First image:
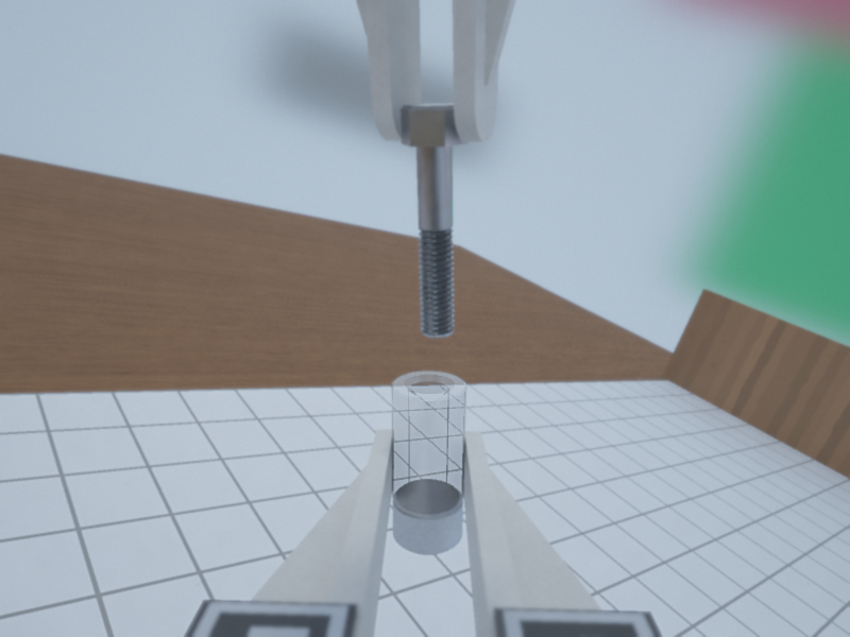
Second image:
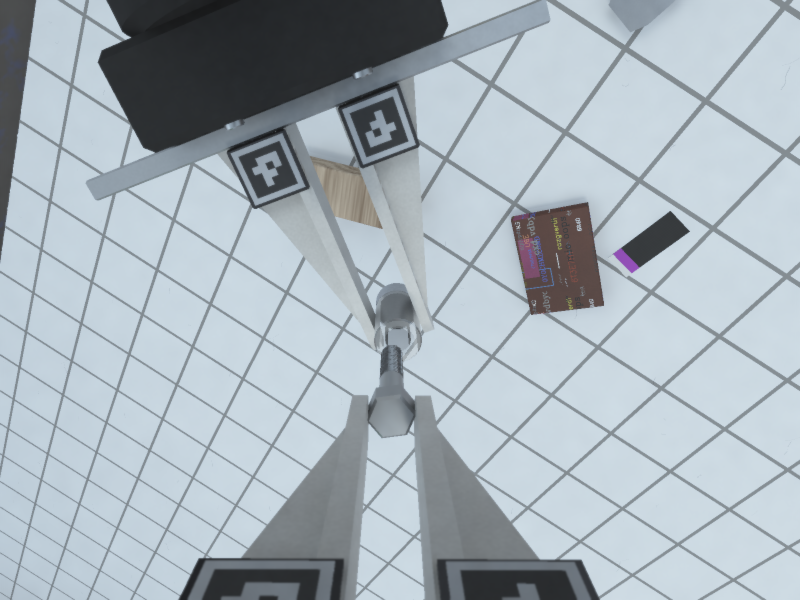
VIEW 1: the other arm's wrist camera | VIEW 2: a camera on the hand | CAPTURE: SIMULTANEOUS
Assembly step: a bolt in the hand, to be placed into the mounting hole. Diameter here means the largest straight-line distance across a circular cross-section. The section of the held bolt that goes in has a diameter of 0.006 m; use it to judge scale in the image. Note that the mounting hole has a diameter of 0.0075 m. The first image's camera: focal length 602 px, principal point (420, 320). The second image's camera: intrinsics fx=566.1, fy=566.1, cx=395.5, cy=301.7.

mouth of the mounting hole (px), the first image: (428, 383)
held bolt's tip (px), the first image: (437, 331)
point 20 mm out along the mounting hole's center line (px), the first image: (429, 278)
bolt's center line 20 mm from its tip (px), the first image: (435, 220)
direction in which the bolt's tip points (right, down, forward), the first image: [0.03, 0.93, 0.38]
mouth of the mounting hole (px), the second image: (398, 341)
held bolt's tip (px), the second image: (391, 354)
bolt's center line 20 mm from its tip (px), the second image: (391, 383)
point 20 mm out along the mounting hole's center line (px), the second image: (399, 373)
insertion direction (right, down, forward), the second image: [-0.01, -0.36, 0.93]
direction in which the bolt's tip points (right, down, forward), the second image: [0.00, -0.26, 0.97]
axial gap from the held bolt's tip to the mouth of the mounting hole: 10.6 mm
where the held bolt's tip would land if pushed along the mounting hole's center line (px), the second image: (391, 338)
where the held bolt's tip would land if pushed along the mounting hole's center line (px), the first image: (436, 387)

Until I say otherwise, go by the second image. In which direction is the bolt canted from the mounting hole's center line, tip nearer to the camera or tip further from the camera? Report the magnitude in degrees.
further, 6°

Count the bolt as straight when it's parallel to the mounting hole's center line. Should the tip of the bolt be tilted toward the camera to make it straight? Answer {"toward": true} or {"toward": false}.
{"toward": true}

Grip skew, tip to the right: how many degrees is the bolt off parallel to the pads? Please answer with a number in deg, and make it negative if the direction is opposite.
0

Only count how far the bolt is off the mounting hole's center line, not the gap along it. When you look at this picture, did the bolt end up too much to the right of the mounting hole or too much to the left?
left

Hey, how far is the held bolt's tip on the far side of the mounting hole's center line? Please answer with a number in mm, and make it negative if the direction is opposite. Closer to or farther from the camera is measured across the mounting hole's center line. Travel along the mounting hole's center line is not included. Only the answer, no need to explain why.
-1.0

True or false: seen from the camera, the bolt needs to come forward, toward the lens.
False

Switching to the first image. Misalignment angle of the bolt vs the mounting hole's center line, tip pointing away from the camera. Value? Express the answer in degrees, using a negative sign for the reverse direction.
6
